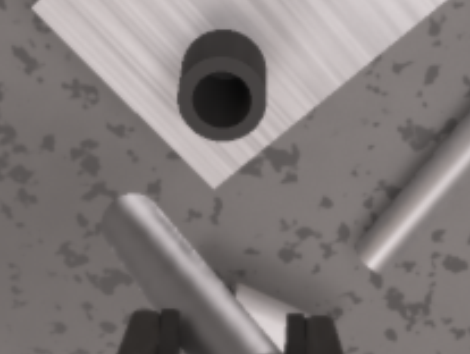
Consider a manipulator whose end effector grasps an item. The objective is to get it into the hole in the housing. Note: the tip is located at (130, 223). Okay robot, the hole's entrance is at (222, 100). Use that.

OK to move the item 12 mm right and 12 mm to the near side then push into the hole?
No. Tilt the item's back end 22 degrees left and 8 degrees to the far side, pivoting on its tip. Then make that move, and push it straight in.
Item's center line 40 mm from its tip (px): (222, 340)
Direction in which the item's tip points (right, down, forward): [-0.40, -0.47, 0.78]
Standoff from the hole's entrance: 26 mm
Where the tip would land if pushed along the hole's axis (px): (144, 153)
